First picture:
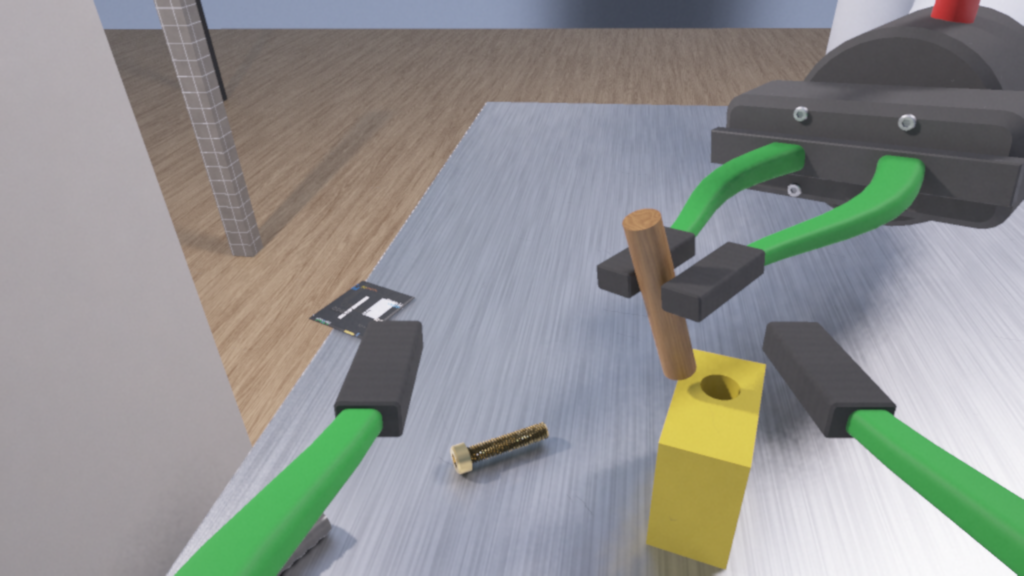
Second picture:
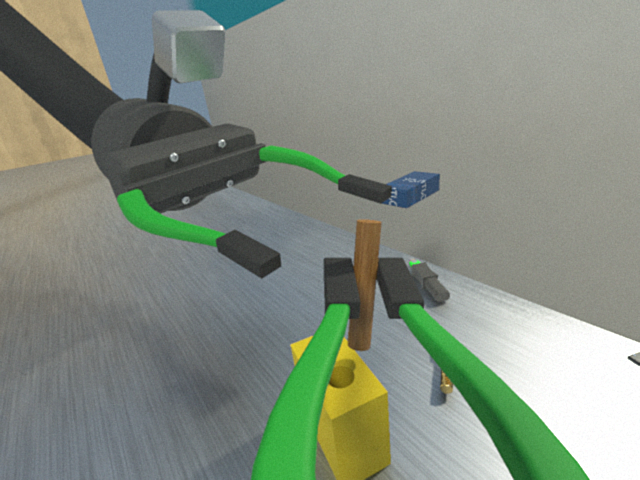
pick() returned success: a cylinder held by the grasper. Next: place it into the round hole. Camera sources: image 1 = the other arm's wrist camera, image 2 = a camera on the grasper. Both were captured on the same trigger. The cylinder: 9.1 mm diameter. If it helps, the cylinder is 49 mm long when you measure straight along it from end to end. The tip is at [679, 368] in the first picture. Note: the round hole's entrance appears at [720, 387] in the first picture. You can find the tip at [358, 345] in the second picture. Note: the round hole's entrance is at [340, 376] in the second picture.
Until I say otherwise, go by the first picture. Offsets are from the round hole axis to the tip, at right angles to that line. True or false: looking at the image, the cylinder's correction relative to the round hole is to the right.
True
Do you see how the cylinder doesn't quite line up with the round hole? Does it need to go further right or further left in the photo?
It needs to go further right.
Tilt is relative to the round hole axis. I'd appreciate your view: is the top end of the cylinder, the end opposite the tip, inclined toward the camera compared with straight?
Yes
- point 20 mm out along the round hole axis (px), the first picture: [731, 329]
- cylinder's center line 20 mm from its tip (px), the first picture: [665, 313]
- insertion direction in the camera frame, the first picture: [0.03, 0.84, 0.54]
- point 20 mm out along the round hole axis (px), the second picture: [335, 335]
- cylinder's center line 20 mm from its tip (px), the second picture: [362, 297]
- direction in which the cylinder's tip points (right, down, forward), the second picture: [-0.05, 0.98, 0.19]
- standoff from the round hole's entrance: 6.8 mm
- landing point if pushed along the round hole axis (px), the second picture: [360, 358]
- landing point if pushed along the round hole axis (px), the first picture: [677, 387]
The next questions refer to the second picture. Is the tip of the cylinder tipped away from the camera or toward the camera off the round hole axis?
toward
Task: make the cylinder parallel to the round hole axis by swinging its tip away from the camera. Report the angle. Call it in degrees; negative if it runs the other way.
14
